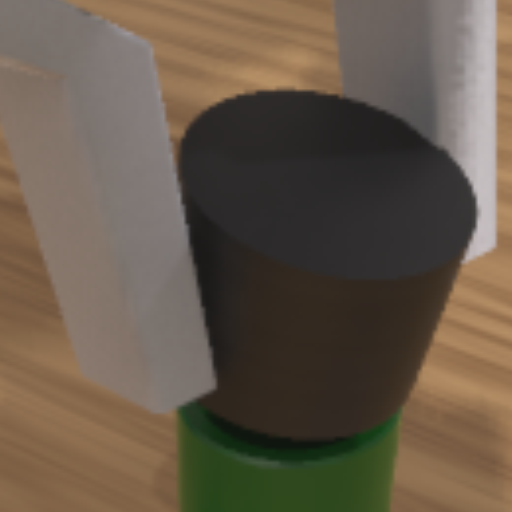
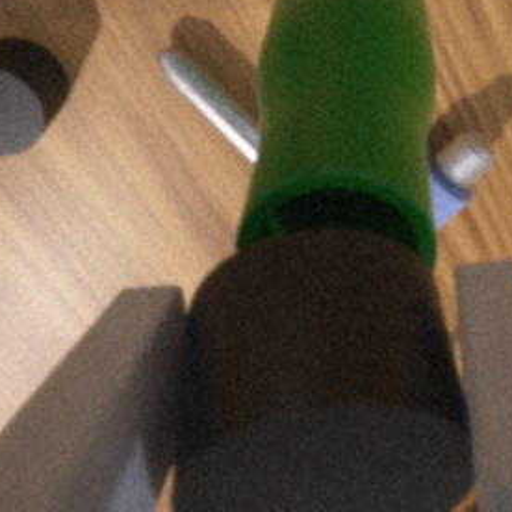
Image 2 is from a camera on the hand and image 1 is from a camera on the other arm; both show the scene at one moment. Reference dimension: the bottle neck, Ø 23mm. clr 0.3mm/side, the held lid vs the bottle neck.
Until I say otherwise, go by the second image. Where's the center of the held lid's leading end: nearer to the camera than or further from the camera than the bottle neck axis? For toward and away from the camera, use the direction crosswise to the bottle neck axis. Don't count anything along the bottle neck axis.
further
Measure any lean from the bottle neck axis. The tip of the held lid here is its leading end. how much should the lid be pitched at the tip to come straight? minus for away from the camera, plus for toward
-7.9°
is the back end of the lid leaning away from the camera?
yes
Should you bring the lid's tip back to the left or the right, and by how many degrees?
The right, 7.8°
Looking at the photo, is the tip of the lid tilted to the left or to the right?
To the left.
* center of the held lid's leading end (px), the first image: (283, 343)
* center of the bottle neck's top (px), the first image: (289, 388)
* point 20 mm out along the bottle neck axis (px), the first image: (297, 208)
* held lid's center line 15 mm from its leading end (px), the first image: (321, 209)
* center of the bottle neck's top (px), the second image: (336, 256)
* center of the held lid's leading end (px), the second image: (315, 313)
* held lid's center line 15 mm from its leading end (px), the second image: (326, 456)
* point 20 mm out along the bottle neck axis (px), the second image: (327, 409)
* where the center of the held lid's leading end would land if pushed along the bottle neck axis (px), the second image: (319, 266)
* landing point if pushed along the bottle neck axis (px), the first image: (281, 403)
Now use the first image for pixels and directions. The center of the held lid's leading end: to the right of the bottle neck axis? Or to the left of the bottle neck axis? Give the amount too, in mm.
left, 0.7 mm
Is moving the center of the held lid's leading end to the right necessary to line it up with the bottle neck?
yes
